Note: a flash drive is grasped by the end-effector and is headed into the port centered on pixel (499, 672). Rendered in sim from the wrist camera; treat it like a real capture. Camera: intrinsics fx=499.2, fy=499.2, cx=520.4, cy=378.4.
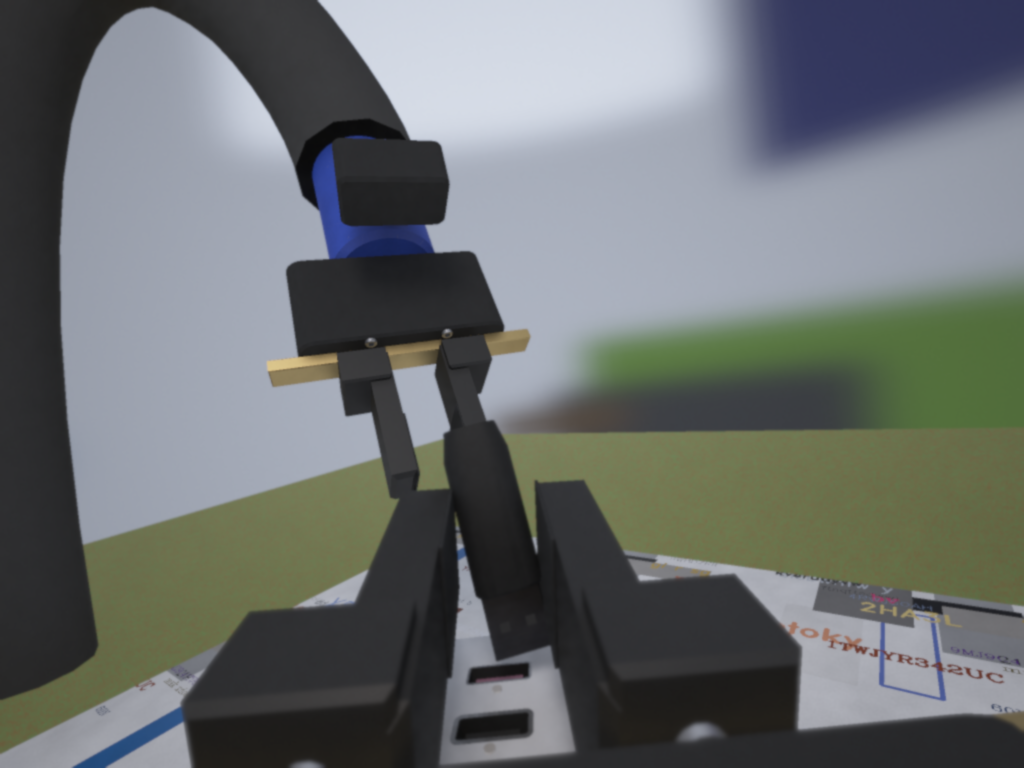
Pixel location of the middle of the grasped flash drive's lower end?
(525, 649)

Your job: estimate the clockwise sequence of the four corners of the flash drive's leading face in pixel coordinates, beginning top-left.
(496, 654), (553, 637), (555, 644), (496, 662)

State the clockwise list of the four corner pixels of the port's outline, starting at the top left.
(471, 668), (529, 662), (529, 677), (467, 683)

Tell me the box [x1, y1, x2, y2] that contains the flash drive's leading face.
[496, 637, 555, 662]

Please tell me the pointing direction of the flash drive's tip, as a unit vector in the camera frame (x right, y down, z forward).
[0.26, 0.95, -0.17]

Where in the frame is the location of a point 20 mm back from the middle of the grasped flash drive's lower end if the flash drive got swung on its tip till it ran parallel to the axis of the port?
(512, 551)

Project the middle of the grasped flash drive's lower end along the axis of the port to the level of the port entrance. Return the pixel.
(529, 676)

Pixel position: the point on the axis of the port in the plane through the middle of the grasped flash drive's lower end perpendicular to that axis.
(495, 646)

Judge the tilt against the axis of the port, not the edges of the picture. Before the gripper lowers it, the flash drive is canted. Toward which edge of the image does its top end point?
Left

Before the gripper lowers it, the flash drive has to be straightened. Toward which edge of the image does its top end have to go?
Right

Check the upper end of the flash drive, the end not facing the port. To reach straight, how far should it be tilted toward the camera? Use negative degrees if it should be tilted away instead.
13°

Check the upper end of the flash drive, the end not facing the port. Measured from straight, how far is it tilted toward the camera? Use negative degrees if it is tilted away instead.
-13°

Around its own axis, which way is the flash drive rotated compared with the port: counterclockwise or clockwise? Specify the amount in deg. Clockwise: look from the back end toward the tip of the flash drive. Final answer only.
6° counterclockwise

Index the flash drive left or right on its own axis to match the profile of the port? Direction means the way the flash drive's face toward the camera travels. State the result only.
Left

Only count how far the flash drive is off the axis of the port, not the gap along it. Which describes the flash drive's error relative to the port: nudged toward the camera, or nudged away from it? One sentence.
It's nudged toward the camera.

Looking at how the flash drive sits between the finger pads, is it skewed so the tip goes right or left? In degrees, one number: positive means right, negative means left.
12
